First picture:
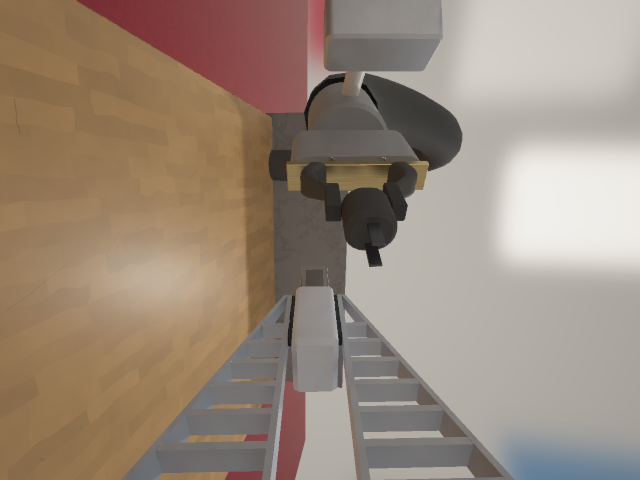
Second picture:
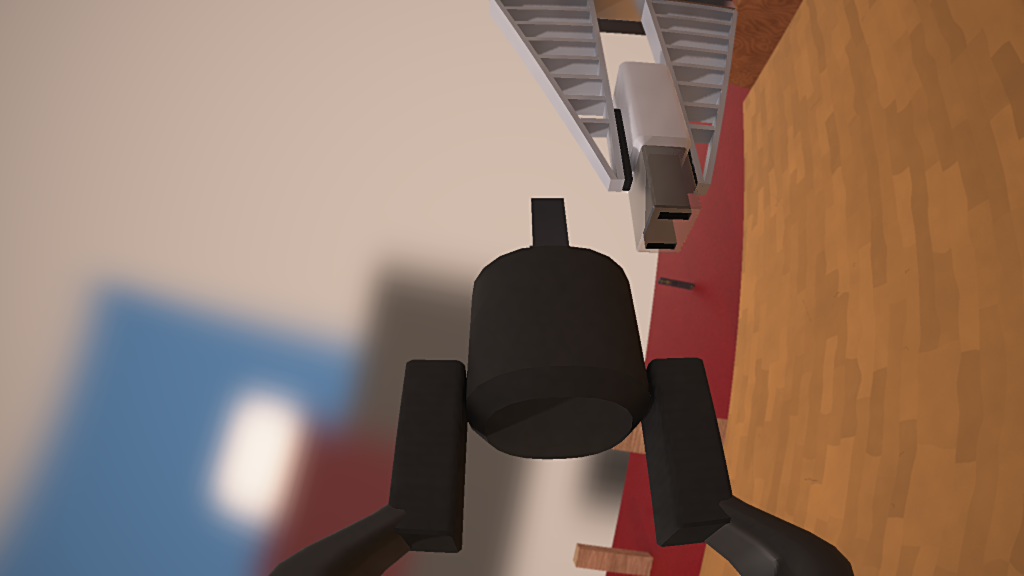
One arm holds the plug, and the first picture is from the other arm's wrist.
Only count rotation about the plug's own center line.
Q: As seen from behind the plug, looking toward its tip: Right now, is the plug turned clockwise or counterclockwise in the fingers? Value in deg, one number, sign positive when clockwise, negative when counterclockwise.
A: 0
